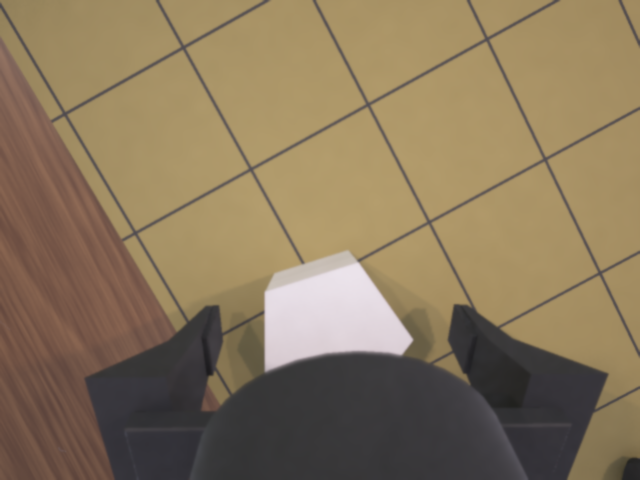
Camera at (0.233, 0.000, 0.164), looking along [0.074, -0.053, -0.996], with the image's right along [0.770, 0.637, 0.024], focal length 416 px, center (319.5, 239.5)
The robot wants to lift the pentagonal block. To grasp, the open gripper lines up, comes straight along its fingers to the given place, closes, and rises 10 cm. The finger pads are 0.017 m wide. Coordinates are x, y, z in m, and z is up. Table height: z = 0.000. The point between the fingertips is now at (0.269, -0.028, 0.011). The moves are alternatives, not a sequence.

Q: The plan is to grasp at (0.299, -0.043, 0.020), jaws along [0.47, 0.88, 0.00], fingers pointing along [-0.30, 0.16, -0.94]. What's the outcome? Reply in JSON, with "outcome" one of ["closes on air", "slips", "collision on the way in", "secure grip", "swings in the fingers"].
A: {"outcome": "closes on air"}

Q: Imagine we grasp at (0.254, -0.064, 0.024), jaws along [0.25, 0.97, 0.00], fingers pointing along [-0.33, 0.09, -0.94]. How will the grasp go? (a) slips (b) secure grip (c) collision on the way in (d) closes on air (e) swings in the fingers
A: c

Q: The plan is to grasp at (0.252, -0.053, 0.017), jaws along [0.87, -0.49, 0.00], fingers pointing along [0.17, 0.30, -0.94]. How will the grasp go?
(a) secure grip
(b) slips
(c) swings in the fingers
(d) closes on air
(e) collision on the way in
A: b

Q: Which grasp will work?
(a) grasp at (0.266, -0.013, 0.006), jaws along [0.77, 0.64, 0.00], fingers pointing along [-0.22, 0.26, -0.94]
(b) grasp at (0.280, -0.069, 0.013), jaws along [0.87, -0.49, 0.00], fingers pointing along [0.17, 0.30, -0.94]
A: (a)

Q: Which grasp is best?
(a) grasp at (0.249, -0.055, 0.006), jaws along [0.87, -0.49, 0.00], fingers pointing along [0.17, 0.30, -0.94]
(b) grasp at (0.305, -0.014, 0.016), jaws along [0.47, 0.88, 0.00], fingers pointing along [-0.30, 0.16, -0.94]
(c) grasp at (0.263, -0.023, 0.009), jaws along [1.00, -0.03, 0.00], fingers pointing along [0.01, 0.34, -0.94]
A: (c)

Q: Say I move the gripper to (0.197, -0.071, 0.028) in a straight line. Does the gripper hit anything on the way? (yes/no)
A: yes

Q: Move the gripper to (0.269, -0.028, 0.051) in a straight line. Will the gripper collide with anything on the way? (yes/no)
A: no
